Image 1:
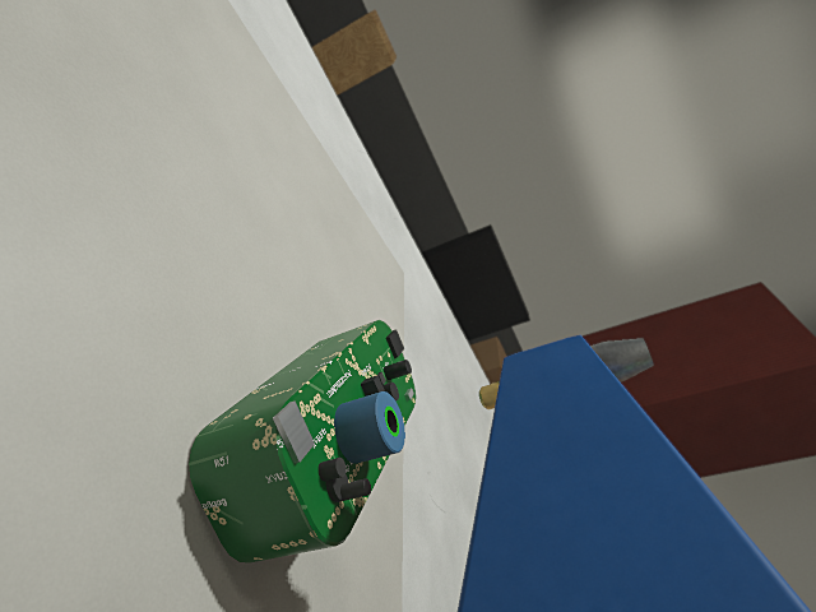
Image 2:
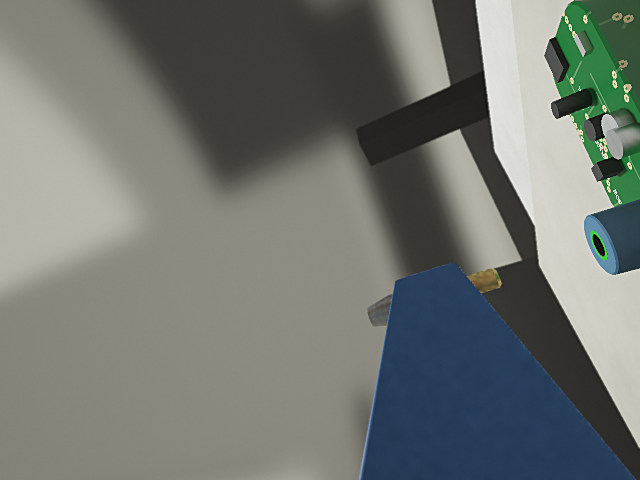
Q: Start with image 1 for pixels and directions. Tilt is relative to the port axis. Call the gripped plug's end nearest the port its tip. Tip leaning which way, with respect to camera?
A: Away from the camera.
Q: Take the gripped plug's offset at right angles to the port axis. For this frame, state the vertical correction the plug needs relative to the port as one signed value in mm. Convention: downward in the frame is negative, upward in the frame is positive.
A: +0.7 mm
